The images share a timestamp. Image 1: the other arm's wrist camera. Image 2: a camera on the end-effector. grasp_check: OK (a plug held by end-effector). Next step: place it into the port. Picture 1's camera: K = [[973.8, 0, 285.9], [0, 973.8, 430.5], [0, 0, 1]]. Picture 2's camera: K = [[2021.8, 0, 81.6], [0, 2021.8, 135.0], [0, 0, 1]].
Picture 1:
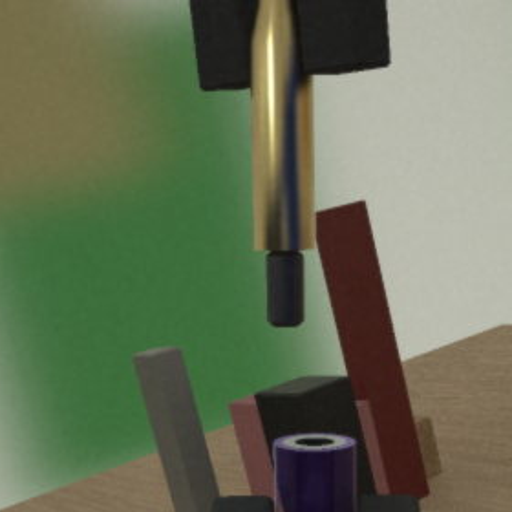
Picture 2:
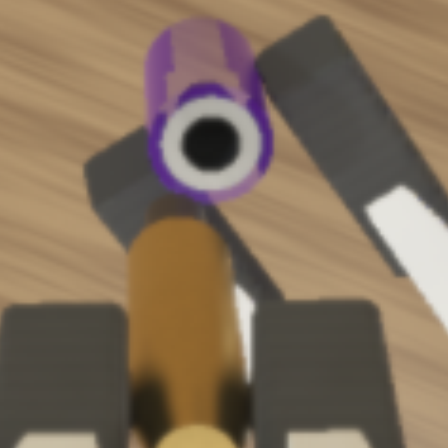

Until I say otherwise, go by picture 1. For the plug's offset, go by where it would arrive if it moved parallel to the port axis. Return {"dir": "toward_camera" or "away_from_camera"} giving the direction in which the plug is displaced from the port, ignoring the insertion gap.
{"dir": "away_from_camera"}

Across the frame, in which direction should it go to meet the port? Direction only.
right

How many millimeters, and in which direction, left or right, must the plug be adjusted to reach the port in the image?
4.0 mm, right
